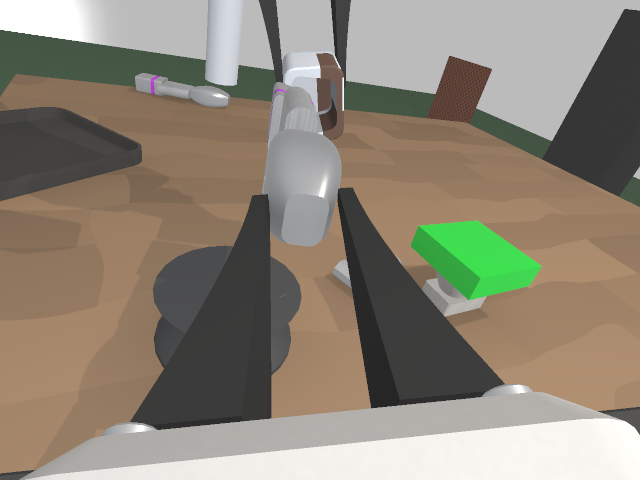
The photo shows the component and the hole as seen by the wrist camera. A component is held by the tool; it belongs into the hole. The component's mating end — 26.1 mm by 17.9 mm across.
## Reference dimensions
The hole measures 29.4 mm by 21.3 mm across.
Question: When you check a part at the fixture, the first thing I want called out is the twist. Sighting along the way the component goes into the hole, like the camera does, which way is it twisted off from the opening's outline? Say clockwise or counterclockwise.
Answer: clockwise
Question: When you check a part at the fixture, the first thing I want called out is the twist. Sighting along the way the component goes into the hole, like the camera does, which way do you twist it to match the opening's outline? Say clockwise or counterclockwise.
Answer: counterclockwise
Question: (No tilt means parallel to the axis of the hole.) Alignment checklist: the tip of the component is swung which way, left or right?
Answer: left
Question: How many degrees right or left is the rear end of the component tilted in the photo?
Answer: 1.5° right.
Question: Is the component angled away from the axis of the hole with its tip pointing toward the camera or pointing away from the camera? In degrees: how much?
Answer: 7.0 degrees away
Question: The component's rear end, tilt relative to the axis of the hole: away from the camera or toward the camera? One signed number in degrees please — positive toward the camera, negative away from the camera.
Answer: 7.0
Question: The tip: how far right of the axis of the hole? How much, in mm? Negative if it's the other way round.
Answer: -12.9
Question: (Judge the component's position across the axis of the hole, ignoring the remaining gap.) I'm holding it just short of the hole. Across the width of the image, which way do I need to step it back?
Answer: To the right.
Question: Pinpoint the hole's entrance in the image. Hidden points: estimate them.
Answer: [315, 106]
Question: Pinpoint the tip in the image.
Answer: [289, 112]
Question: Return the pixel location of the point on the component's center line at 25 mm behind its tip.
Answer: [291, 127]
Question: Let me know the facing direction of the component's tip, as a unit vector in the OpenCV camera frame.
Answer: [-0.10, -0.53, 0.84]
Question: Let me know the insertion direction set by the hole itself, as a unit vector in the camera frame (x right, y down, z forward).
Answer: [-0.09, -0.63, 0.77]
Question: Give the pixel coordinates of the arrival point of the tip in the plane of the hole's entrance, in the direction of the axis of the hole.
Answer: [289, 110]
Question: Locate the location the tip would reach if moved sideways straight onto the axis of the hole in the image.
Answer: [315, 108]
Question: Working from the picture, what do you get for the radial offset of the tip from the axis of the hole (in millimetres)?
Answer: 12.9
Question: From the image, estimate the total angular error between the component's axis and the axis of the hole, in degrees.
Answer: 7.1
